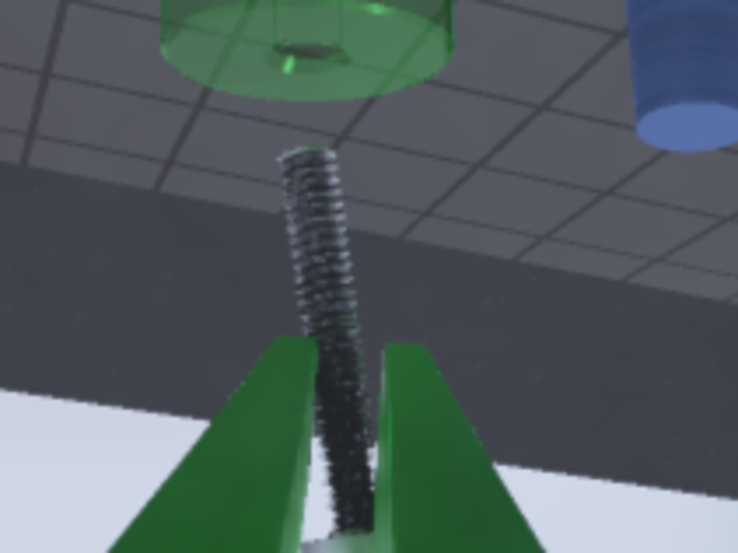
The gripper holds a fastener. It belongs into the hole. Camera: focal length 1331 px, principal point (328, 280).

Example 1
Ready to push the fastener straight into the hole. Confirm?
Not yet. Swing the fastener's back end 8 deg to the left, pivoting on its tip. Move the fastener 2.8 mm toward the viewer. Then guide it straight in.
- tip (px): (306, 153)
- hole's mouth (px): (307, 58)
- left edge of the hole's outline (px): (274, 58)
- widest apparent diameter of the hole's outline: 67 px
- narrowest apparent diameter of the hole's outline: 22 px
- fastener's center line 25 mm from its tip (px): (357, 525)
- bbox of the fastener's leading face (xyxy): [278, 144, 334, 161]
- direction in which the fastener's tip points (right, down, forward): [-0.13, -0.97, 0.18]
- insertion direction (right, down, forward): [0.00, -0.99, 0.17]
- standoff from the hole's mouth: 5.7 mm
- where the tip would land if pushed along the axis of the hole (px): (306, 72)
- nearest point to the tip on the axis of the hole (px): (307, 142)
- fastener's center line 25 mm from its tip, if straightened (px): (305, 529)
